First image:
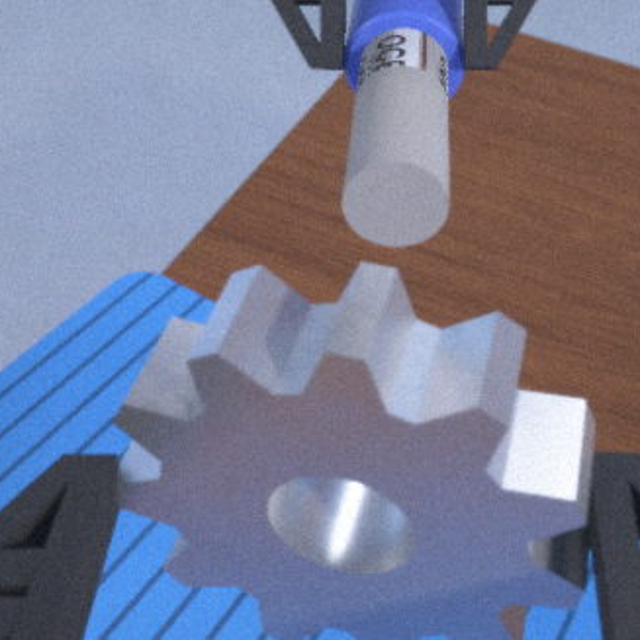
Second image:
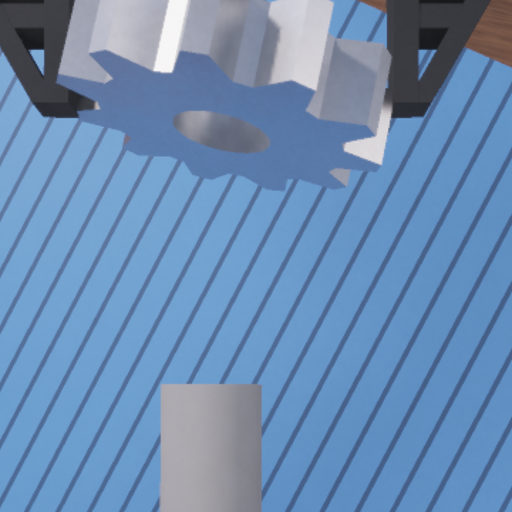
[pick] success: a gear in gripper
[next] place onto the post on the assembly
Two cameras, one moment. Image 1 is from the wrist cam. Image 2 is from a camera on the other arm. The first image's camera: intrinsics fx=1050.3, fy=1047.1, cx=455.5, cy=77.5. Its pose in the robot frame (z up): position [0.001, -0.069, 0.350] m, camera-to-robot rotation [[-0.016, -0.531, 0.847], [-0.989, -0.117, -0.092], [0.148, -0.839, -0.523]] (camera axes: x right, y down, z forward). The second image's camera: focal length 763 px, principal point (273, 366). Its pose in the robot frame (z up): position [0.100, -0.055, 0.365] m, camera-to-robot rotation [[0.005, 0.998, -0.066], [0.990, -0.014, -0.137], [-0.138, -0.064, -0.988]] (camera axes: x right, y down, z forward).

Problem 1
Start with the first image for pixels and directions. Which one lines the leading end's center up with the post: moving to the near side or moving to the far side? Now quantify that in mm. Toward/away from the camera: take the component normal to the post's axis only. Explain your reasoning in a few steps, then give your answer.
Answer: The first image: leading end at (370, 432), post at (395, 205)
The second image: leading end at (221, 133), post at (211, 384)
Let g be the gap along the axis, d the offset away from the first image's camera, and s the offset to the right in the first image
s ≈ -1.0 mm
In the first image it looks 20.5 mm out along the axis: 0.61 g + 0.79 d + 0.01 s = 20.5
In the second image it looks 31.9 mm out along the axis: 1.0 g - 0.02 d = 31.9
Solving: g = 31.9 mm, d = 1.3 mm
=> near side, 1.3 mm
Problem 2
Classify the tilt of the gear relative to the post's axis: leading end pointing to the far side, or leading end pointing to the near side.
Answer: near side
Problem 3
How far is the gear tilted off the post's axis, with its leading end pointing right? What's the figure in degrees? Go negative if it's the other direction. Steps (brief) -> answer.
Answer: Leading end at (370, 432)
10 mm back along its center line: (339, 529)
If it were straight, that would be at (363, 529)
The difference has a component of 23.7 px left
At about 12.18 px/mm, that's 23.7 / 12.18 = 1.9 mm
Its back end leans asin(1.9 / 10) = 11° that way, so its leading end points right
=> 11
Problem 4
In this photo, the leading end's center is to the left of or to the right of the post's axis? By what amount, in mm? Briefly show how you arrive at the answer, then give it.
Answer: Leading end at (370, 432), post at (395, 205)
Gap along the axis ≈ 31.9 mm
Pushed straight on, it lands at (386, 213)
Its miss has a component of 8.2 px left
Scale that way ≈ 8.62 px/mm
Offset = 8.2 / 8.62 = 1.0 mm
=> left, 1.0 mm
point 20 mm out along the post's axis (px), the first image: (387, 328)
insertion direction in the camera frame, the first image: [-0.01, -0.51, 0.86]
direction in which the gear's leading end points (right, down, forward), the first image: [0.19, -0.53, 0.83]
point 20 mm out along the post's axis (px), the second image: (212, 224)
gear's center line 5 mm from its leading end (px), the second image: (229, 95)
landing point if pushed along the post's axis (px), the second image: (220, 384)
